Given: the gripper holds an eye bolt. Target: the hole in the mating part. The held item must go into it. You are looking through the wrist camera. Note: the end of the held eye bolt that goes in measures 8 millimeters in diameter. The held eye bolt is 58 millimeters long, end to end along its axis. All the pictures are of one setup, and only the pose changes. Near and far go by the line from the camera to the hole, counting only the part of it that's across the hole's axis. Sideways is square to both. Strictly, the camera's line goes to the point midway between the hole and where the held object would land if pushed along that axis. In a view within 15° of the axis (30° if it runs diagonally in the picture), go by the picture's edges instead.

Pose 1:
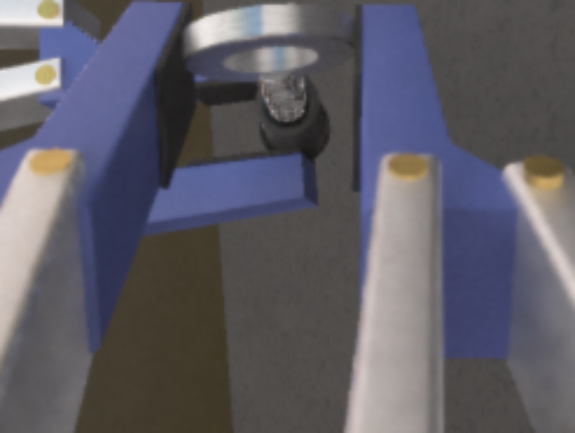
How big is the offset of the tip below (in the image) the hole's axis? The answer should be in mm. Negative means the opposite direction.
0.0

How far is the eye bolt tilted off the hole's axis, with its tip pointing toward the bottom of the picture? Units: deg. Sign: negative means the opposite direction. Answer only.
0

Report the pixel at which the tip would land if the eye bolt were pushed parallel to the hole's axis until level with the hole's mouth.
[287, 102]

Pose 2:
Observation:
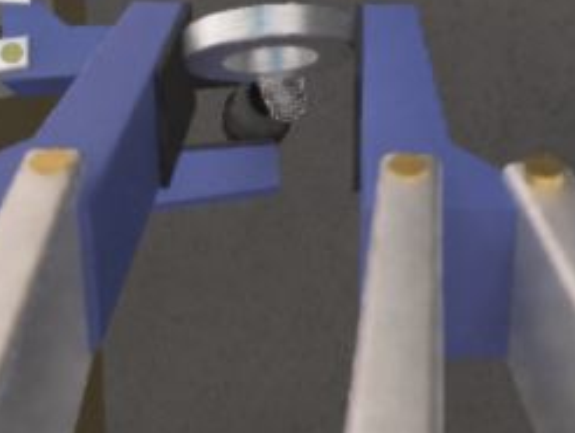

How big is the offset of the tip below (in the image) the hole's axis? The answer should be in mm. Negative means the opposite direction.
2.3

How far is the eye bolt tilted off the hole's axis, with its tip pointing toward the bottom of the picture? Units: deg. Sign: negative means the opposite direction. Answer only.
1

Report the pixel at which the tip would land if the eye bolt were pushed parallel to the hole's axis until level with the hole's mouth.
[285, 105]

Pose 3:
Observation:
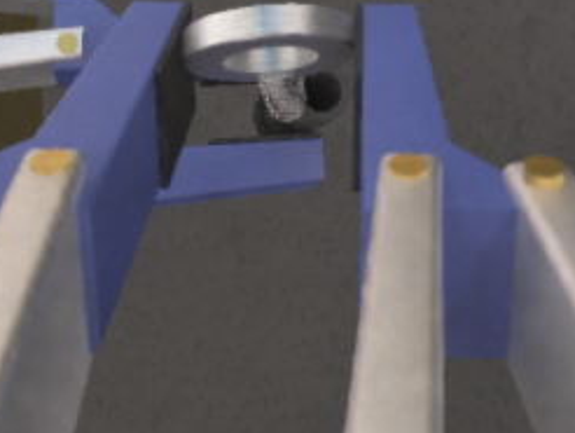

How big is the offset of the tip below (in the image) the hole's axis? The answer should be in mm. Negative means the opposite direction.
4.9

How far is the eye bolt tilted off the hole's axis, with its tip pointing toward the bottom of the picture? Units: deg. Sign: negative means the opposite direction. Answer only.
0

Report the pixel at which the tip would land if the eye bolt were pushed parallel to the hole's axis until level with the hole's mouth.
[275, 110]

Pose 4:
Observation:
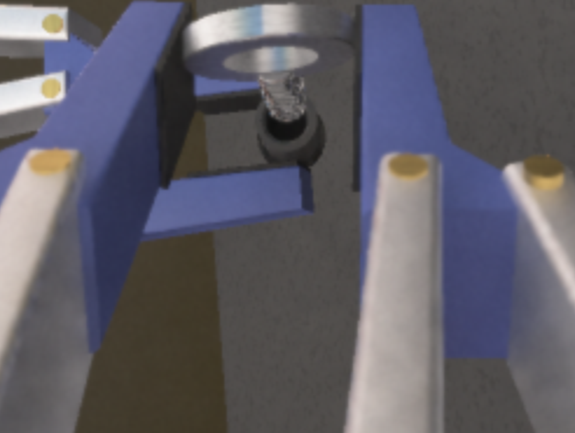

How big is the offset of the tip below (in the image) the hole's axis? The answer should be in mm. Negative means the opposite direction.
-1.9

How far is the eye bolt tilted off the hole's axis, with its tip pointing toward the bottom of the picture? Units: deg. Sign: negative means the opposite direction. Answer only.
2

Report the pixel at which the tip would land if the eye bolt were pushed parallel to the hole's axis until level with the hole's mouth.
[289, 110]

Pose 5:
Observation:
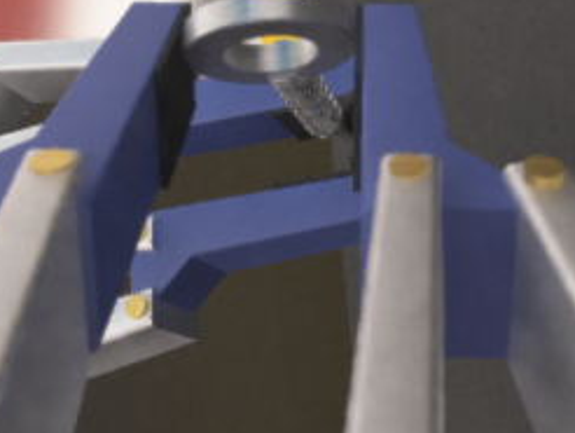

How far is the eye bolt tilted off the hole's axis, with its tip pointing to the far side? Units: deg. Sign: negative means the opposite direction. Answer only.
3

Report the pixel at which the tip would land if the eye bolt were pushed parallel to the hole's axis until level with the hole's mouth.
[328, 127]

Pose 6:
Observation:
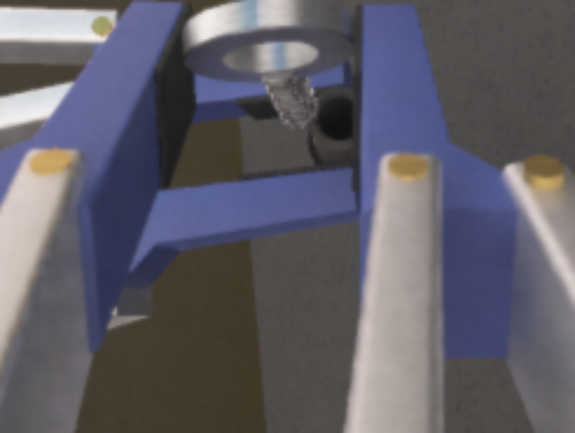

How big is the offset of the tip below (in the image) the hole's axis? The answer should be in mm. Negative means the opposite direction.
-0.3

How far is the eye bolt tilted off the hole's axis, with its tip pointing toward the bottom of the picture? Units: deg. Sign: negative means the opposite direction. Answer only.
2

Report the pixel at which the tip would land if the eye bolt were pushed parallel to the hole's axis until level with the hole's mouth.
[301, 116]

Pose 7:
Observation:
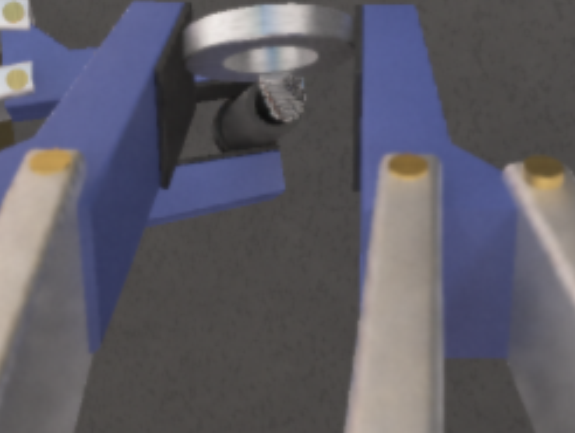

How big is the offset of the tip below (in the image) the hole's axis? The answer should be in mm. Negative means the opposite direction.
3.1

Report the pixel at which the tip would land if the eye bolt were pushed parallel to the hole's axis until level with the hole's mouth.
[268, 117]

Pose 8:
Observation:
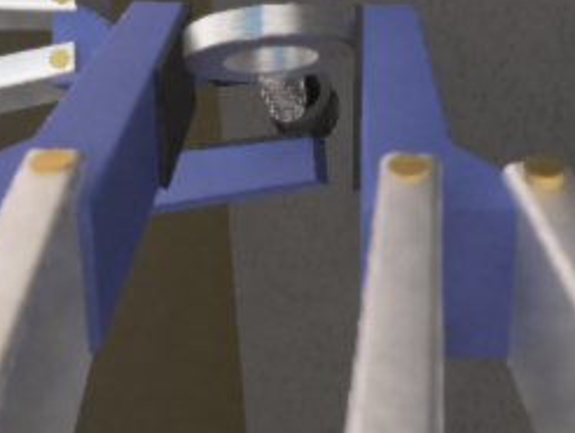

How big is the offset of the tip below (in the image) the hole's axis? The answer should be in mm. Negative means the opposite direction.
3.3

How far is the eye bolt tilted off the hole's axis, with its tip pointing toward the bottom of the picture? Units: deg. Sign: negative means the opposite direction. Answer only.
3

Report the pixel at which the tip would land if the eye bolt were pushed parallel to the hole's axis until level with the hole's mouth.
[288, 104]
